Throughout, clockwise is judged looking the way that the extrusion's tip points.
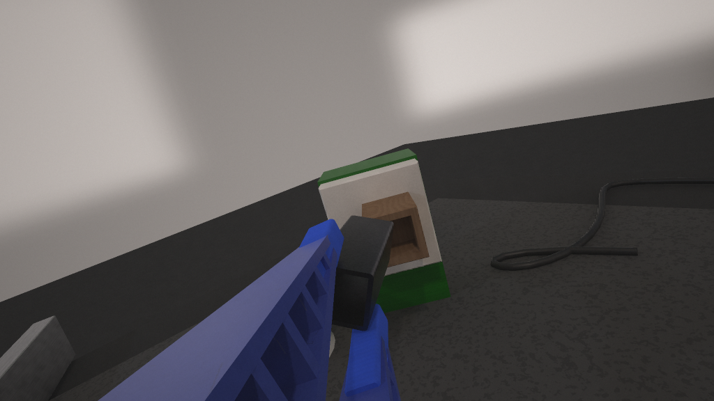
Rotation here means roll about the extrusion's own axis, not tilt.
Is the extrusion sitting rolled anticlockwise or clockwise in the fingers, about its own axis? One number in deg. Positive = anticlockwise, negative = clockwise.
-30.8
